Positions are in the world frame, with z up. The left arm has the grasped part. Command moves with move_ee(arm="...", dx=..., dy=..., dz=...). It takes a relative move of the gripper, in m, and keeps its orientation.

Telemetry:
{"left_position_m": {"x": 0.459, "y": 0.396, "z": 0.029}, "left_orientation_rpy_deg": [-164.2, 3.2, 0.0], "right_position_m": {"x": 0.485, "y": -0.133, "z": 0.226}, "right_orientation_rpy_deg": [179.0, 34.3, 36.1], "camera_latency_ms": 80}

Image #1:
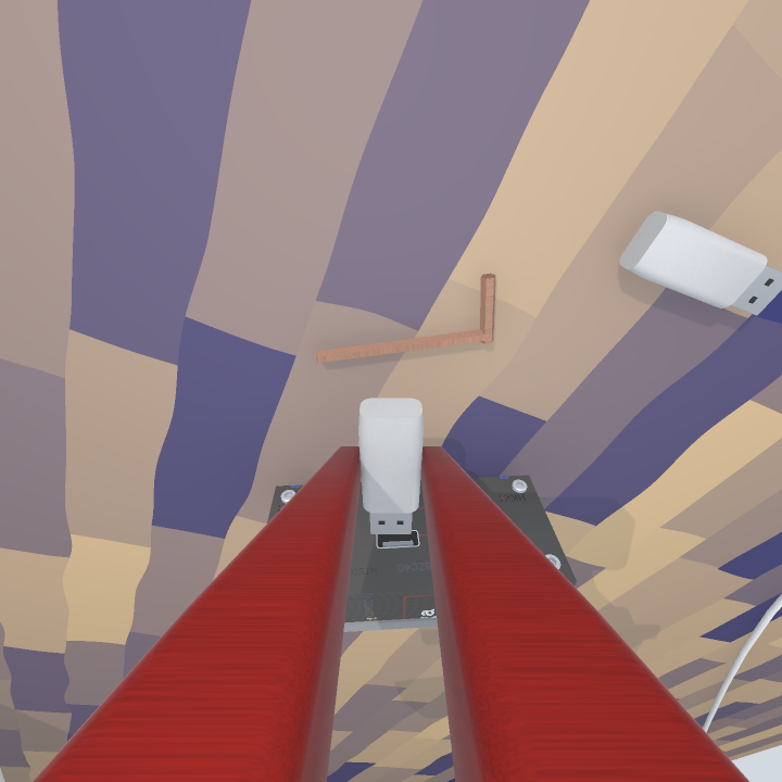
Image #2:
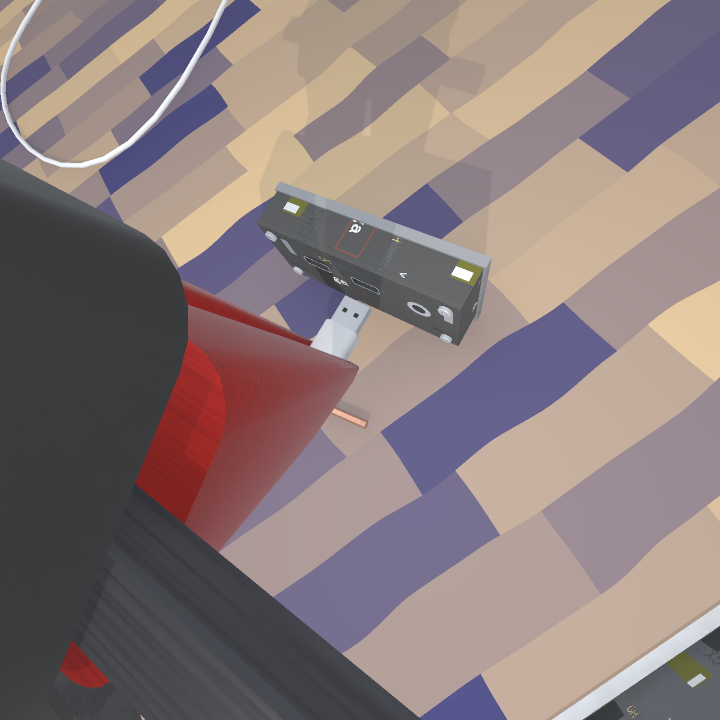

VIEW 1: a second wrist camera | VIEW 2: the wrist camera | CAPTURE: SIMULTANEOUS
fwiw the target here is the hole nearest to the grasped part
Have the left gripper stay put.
move_ee(arm="left", dx=0.000, dy=0.000, dz=0.000)
